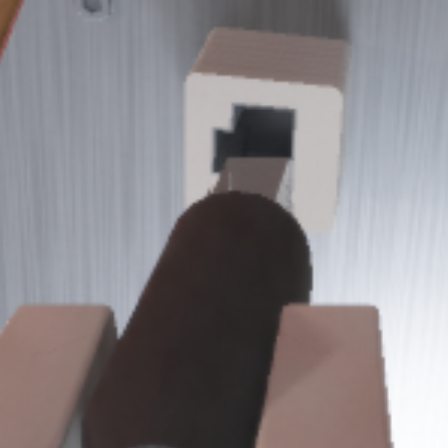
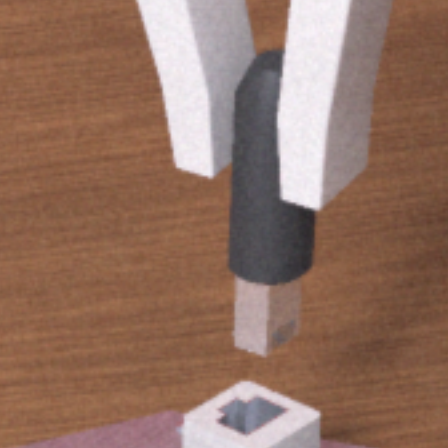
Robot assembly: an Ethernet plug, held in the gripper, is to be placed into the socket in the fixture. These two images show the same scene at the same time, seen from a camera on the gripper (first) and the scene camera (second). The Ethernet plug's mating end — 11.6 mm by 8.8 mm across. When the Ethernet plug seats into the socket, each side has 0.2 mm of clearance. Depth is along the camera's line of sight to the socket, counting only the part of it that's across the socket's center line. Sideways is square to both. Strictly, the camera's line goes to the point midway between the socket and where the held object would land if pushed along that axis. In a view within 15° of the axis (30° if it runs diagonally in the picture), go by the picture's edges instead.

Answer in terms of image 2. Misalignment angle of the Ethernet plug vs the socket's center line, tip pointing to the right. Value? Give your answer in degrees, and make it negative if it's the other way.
-1

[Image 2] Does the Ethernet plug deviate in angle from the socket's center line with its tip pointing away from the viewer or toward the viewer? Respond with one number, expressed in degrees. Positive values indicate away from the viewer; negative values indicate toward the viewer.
-2

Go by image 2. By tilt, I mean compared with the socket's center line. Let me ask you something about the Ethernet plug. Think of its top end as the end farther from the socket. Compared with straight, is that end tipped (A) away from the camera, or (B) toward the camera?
A

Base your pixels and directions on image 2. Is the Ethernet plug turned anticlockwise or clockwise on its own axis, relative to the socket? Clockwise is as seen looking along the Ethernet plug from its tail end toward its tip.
anticlockwise

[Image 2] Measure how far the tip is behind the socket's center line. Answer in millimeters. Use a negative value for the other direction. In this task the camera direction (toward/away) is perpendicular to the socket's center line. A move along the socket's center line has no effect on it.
-0.5
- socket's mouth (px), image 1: [261, 155]
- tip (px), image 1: [262, 207]
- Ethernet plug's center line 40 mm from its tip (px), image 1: [197, 396]
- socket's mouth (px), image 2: [252, 415]
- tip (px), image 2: [266, 340]
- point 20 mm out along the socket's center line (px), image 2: [255, 320]
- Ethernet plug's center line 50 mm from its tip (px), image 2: [278, 88]
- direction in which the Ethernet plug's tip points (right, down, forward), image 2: [0.00, 0.93, 0.37]
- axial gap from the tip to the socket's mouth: 16.2 mm
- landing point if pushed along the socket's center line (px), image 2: [264, 417]
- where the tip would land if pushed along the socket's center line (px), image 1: [279, 150]

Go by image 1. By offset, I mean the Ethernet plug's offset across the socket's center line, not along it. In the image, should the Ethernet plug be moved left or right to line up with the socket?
Left

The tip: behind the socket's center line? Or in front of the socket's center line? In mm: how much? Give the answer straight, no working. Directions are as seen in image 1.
in front, 1.4 mm

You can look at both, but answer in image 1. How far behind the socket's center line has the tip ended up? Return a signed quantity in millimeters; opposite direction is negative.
-1.4

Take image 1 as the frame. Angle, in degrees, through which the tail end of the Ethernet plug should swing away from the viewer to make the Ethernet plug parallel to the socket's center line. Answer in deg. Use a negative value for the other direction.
2
